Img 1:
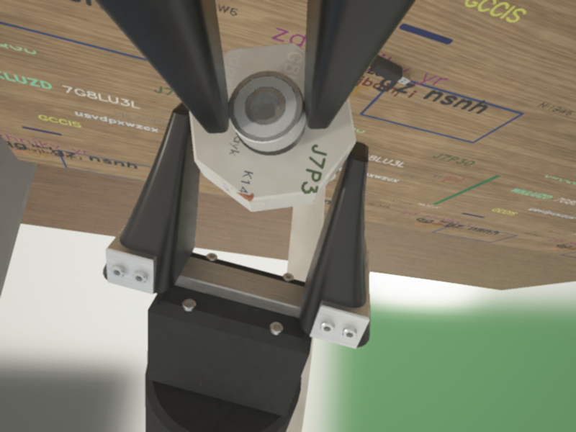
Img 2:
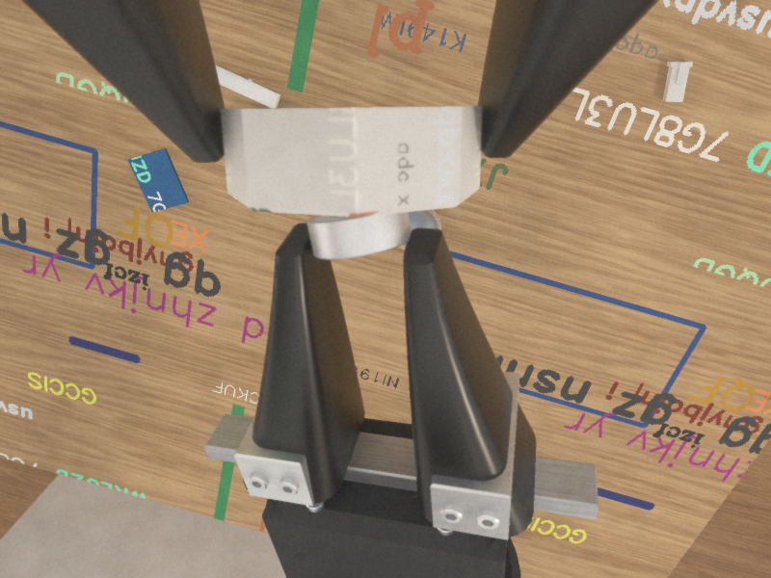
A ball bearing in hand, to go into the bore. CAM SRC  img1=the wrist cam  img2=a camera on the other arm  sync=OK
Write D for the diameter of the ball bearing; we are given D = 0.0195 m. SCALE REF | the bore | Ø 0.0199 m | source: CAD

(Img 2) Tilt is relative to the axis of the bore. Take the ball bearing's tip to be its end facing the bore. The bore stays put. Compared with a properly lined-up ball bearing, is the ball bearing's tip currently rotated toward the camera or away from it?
The tip is rotated 3° away from the camera.

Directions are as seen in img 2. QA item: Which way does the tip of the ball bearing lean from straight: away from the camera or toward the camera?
The tip leans 3° away from the camera.

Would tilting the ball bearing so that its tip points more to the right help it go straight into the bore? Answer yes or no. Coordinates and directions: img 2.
yes
